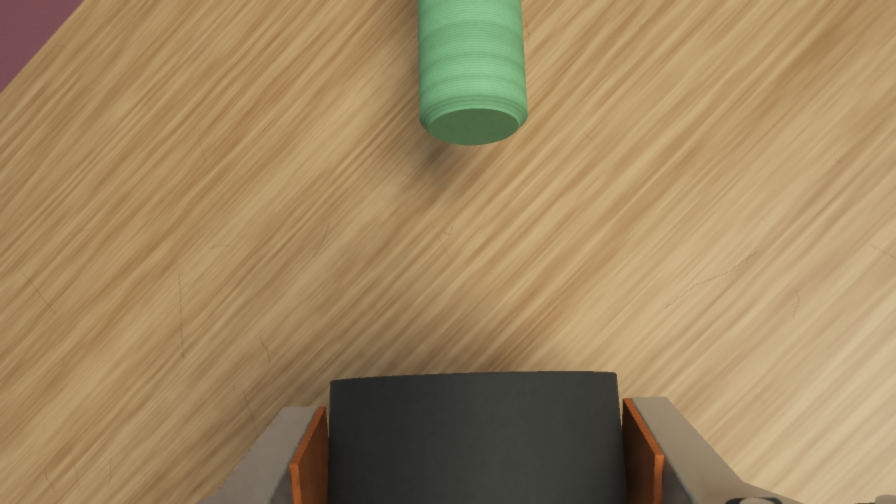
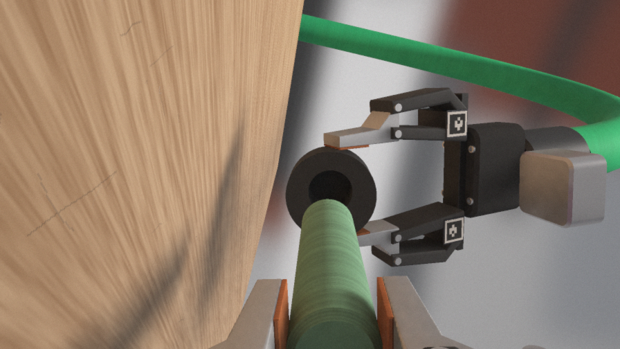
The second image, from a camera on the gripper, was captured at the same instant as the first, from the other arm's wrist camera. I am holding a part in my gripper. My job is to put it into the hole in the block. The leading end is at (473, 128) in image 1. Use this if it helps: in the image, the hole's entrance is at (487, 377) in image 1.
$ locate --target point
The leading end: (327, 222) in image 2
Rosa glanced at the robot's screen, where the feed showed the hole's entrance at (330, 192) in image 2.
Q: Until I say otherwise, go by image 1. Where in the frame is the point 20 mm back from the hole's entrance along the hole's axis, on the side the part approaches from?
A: (483, 269)
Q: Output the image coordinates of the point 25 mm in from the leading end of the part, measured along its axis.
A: (469, 18)
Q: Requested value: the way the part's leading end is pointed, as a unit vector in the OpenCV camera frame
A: [0.03, 0.97, -0.23]
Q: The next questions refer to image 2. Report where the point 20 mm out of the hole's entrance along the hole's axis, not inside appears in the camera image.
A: (330, 201)
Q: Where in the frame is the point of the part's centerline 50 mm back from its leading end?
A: (330, 271)
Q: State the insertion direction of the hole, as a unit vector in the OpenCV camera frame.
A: [0.02, -0.20, 0.98]
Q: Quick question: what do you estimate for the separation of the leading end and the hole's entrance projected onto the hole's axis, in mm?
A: 49.7 mm
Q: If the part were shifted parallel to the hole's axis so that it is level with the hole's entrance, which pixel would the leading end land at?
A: (326, 193)
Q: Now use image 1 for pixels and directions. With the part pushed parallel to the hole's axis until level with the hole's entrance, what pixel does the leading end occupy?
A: (483, 378)
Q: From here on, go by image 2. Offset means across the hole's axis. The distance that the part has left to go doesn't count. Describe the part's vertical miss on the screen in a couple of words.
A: Too far down
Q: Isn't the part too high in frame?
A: No
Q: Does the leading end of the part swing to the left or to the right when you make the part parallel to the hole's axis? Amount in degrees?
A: Right, 1°
